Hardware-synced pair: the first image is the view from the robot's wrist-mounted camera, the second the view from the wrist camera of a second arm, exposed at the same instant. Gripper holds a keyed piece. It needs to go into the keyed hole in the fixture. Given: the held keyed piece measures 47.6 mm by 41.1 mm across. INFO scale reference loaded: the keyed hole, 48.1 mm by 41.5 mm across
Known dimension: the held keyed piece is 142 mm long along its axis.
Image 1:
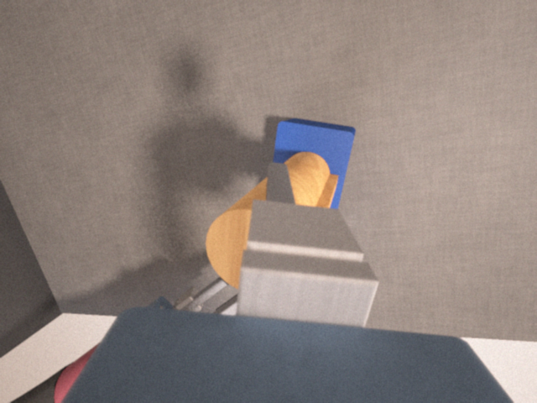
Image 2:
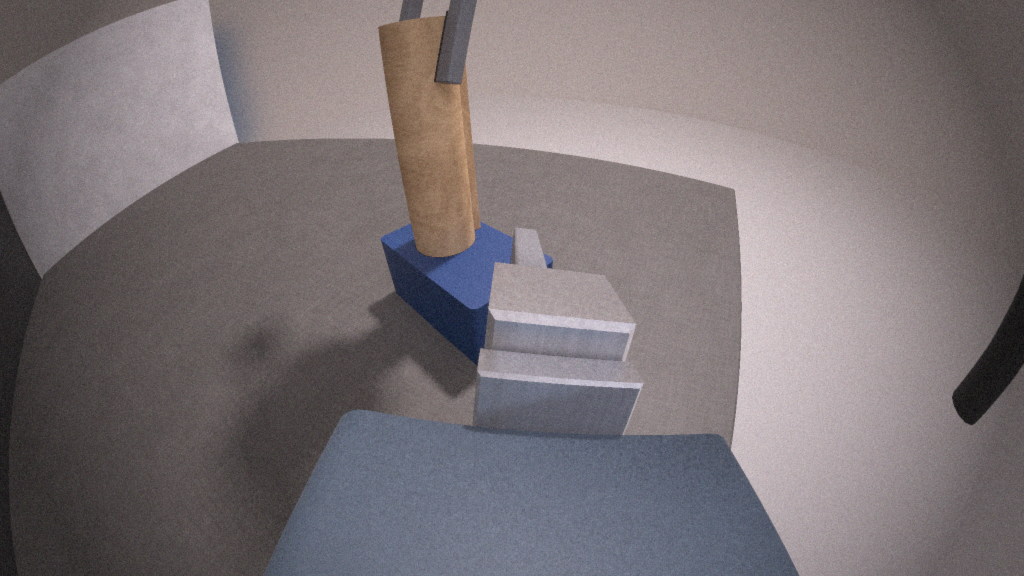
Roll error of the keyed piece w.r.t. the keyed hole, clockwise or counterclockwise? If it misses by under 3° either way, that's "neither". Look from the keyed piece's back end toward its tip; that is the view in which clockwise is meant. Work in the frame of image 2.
neither

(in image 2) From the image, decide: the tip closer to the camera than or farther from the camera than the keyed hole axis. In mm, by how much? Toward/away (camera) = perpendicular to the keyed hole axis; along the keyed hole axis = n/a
0.0 mm
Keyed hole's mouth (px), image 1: x=306, y=175
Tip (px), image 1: x=306, y=175
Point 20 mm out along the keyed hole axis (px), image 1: x=301, y=181
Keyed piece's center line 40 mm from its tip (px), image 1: x=296, y=188
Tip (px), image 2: x=445, y=240
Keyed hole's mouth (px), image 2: x=445, y=240
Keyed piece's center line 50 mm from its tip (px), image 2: x=434, y=171
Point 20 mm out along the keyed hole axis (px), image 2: x=441, y=214
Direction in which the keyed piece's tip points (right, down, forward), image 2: [0.04, 0.78, 0.63]
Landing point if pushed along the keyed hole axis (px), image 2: x=445, y=240
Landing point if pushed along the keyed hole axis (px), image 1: x=306, y=175
